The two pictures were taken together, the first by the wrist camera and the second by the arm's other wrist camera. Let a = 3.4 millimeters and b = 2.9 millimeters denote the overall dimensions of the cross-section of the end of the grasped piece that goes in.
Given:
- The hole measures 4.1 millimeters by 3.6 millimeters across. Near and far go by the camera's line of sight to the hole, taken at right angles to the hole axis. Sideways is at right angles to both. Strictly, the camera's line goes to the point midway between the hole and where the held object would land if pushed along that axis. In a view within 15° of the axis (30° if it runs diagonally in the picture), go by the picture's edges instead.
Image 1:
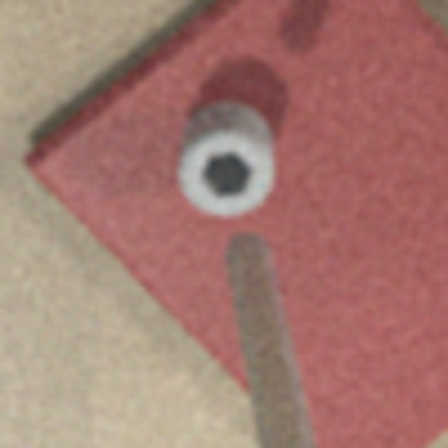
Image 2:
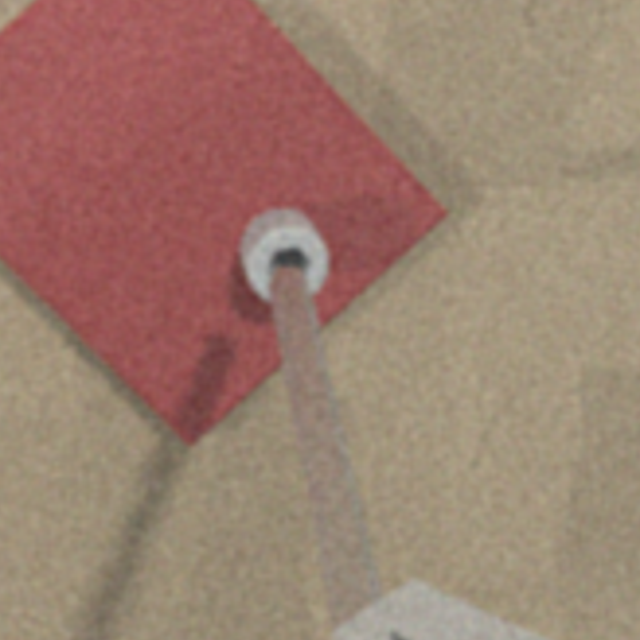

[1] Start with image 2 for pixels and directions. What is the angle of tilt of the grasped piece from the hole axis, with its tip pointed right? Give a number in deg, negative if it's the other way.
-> +5
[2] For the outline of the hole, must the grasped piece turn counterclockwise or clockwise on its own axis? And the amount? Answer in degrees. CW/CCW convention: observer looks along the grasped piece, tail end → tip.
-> Counterclockwise, 6 degrees
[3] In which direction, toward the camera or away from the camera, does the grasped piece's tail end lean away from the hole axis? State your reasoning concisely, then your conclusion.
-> Tip at (288, 283)
30 mm back along its center line: (329, 475)
If it were straight, that would be at (360, 446)
The difference has a component of 13.7 px away from the camera
At about 13.68 px/mm, that's 13.7 / 13.68 = 1.0 mm
Its tail end leans asin(1.0 / 30) = 2° that way, so its tip points toward the camera
Answer: Away
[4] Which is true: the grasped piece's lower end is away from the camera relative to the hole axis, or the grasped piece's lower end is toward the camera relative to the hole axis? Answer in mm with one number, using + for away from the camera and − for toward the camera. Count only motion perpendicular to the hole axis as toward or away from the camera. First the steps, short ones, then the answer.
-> Image 2: tip at (288, 283), hole at (289, 267)
Image 1: tip at (247, 250), hole at (226, 175)
Let g be the gap along the axis, d the offset away from image 2's camera, and s the offset to the right in image 2
s ≈ -0.6 mm
In image 2 it looks 1.1 mm out along the axis: 0.39 g + 0.92 d = 1.1
In image 1 it looks 5.3 mm out along the axis: 0.45 g - 0.83 d + 0.32 s = 5.3
Solving: g = 8.1 mm, d = -2.2 mm
Answer: -2.2
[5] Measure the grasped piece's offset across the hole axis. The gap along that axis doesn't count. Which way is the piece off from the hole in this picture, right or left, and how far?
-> Left, 0.6 mm
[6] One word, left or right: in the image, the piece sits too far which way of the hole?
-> left
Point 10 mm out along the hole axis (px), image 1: (227, 240)
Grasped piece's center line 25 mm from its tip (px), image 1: (283, 427)
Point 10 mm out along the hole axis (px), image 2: (309, 311)
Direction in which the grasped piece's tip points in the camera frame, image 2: [-0.12, -0.20, 0.97]
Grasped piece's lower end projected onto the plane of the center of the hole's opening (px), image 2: (272, 248)
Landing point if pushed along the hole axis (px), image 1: (245, 196)
